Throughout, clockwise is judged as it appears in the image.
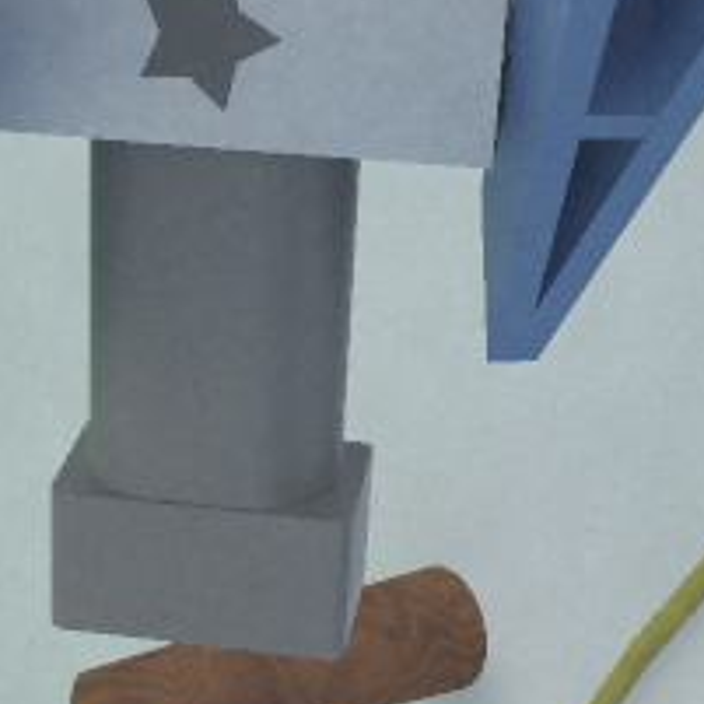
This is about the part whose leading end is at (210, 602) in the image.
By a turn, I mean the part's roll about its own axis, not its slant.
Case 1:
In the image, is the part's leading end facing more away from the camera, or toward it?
Away

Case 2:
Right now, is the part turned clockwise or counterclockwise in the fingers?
Clockwise

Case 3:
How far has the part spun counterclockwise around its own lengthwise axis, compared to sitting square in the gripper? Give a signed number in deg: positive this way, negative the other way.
-10
